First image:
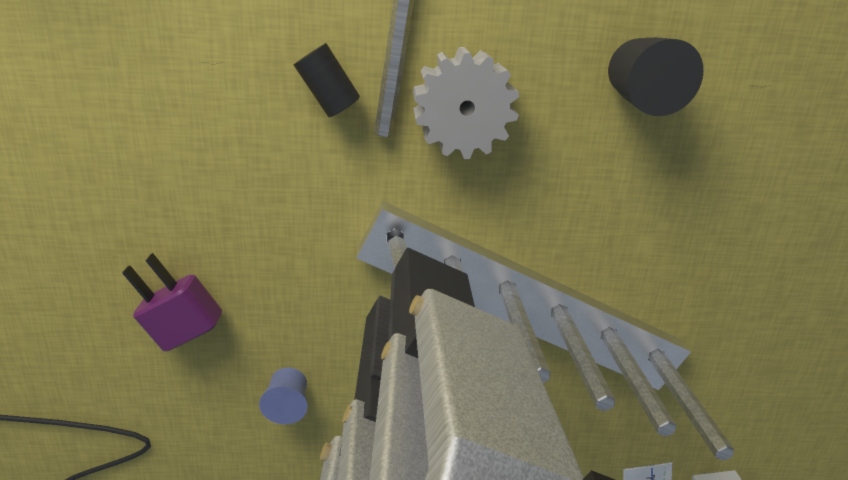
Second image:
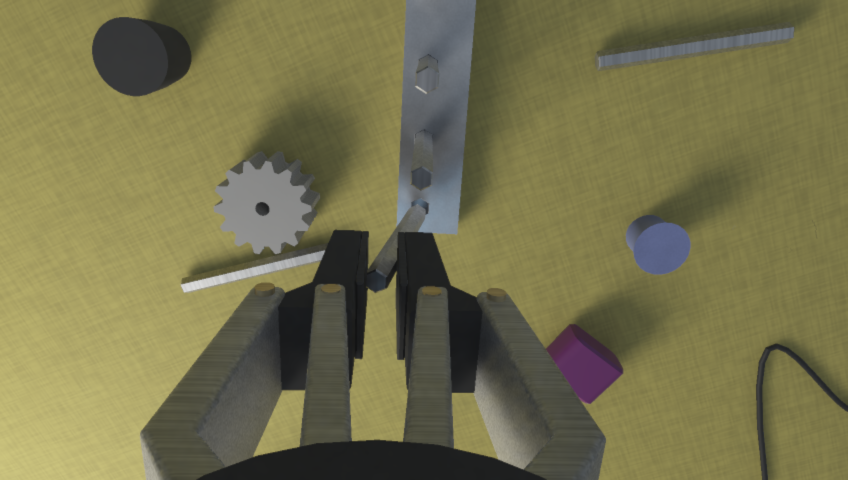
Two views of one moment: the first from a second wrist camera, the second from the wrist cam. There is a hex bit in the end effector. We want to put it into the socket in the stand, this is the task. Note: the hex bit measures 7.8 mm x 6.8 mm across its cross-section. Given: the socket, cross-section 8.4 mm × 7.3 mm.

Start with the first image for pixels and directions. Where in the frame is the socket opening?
[395, 237]

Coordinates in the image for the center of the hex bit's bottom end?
[396, 244]

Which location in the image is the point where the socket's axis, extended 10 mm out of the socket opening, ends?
[395, 247]

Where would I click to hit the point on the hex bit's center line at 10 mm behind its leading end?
[399, 251]

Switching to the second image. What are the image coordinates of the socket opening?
[419, 207]

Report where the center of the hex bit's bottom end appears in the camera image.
[417, 213]

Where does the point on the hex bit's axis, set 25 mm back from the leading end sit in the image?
[406, 231]

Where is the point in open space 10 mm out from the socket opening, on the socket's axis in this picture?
[419, 214]

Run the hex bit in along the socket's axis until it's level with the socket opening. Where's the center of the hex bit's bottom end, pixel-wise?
[417, 207]

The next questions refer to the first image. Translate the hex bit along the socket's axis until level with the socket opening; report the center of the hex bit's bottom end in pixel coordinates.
[396, 236]

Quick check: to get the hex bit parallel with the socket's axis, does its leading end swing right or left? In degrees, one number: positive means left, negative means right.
-5

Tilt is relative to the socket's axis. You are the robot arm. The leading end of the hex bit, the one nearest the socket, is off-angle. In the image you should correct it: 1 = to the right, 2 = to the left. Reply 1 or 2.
1

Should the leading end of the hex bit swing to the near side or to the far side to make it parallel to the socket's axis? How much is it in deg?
7 degrees to the near side

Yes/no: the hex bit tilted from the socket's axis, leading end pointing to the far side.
yes
